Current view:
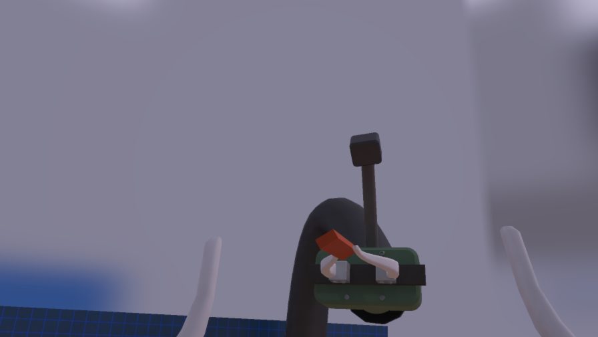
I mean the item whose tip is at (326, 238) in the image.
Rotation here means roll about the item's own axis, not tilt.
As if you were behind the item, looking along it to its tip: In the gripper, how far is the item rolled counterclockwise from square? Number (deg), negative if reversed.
-30
